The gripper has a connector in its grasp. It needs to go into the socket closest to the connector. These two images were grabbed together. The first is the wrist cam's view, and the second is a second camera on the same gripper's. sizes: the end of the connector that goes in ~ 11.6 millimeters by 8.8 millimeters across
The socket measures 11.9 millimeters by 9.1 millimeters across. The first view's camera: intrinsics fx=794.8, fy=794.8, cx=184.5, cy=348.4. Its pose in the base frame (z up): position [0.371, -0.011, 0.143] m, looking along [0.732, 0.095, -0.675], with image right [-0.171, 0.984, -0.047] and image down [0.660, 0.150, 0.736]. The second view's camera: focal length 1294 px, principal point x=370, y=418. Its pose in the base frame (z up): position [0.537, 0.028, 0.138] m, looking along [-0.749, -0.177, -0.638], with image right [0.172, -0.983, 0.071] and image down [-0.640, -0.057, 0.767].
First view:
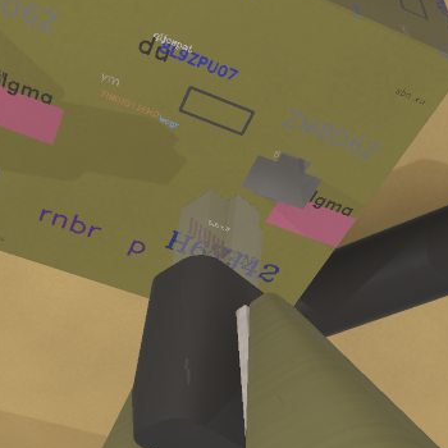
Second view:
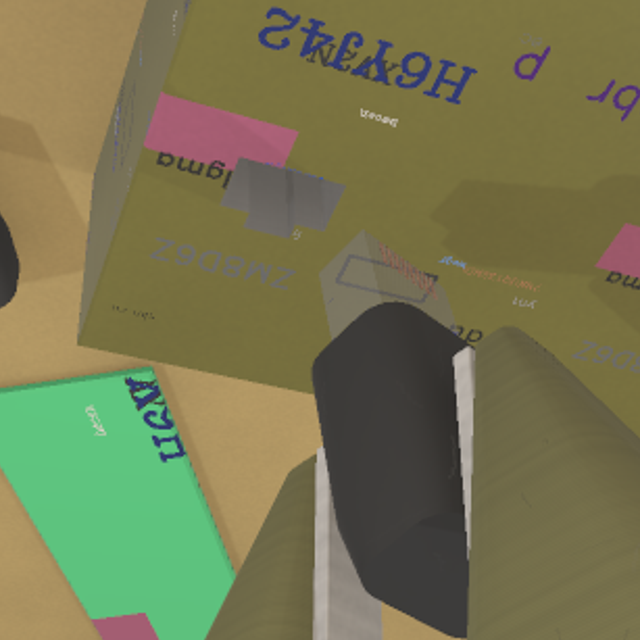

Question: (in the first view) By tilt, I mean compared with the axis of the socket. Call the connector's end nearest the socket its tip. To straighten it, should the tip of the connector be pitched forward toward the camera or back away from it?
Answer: The tip should be pitched back away from the camera.

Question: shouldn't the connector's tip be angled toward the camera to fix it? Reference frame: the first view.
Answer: no

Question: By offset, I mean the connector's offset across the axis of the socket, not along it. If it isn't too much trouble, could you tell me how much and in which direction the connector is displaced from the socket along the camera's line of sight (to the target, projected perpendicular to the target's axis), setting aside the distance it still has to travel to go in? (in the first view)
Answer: 2.3 mm toward the camera

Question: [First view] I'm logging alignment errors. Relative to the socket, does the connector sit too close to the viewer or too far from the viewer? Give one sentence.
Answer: It sits too close to the viewer.

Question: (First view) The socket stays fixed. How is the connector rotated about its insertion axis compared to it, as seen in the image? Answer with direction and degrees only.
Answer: clockwise 22.3 degrees

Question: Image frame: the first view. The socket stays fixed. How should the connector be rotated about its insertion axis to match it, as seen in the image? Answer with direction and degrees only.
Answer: counterclockwise 22.3 degrees

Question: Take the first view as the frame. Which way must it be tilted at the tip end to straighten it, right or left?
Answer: left

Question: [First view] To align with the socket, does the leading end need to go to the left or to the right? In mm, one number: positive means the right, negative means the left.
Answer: 9.5

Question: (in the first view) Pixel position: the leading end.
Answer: x=223, y=218

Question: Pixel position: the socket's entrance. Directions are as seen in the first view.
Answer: x=281, y=183

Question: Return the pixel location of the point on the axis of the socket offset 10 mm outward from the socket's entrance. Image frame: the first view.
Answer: x=283, y=220

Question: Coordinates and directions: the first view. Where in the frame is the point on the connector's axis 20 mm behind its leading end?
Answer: x=210, y=320

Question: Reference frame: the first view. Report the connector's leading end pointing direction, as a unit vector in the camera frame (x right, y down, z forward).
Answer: [0.12, -0.82, 0.56]

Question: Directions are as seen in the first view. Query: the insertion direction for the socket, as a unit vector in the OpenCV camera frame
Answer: [0.05, -0.74, 0.67]

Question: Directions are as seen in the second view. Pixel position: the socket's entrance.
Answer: x=282, y=195

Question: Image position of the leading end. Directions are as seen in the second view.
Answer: x=381, y=279

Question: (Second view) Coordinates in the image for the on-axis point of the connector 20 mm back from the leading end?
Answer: x=415, y=407

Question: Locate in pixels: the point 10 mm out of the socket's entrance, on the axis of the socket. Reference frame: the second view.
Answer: x=285, y=260

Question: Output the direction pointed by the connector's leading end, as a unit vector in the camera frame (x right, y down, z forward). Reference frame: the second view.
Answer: [-0.14, -0.66, 0.74]

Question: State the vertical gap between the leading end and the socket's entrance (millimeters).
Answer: 11.8

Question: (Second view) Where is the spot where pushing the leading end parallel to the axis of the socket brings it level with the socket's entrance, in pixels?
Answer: x=373, y=202

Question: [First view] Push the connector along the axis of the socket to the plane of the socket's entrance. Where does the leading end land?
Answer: x=224, y=173

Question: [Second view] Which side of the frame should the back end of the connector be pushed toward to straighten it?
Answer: Left
